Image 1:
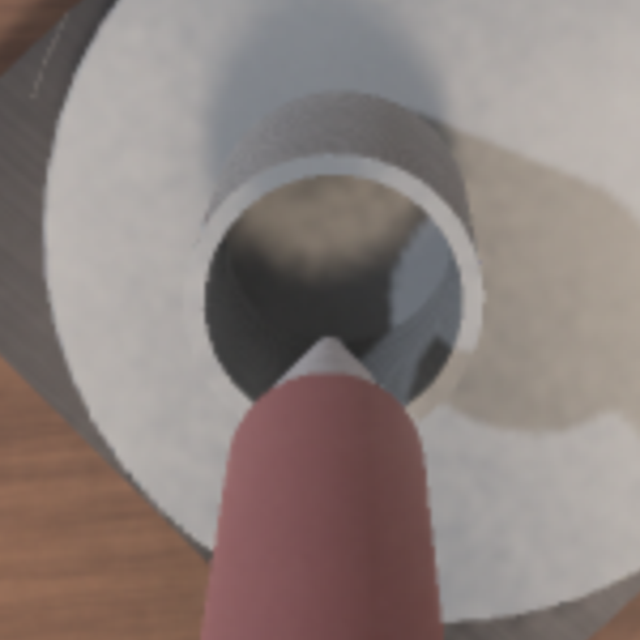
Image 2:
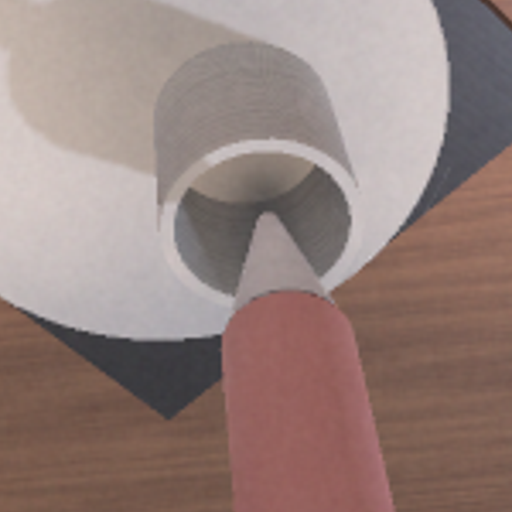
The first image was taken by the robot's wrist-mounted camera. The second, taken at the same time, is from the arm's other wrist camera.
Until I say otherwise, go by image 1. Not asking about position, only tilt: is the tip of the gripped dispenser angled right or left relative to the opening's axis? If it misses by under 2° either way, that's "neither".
neither

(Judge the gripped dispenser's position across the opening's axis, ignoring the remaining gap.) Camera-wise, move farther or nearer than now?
Nearer

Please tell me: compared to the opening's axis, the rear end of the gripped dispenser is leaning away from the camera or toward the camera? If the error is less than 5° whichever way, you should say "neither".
neither
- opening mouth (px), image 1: [333, 302]
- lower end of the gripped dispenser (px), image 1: [328, 352]
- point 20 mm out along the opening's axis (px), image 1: [325, 404]
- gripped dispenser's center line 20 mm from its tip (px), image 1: [326, 469]
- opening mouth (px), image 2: [262, 227]
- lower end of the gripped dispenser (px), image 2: [268, 221]
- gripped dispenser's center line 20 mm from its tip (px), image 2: [287, 347]
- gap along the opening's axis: 2.9 mm
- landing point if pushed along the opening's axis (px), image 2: [264, 206]
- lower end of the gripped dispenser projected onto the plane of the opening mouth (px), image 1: [329, 338]
